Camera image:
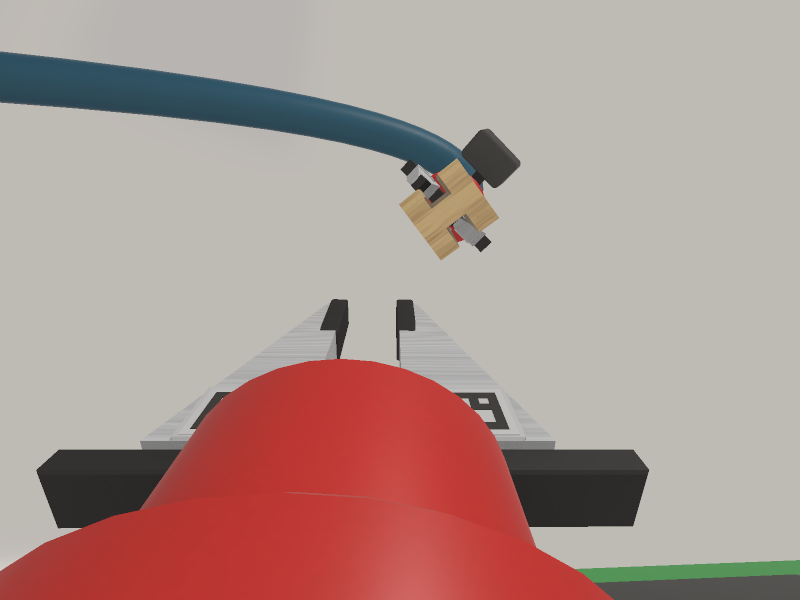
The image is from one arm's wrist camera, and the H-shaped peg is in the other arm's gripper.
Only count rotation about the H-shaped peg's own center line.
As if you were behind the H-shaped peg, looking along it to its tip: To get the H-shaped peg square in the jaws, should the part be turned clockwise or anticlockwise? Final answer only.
clockwise
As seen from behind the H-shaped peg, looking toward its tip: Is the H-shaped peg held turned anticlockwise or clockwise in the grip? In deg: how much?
anticlockwise, 8 deg
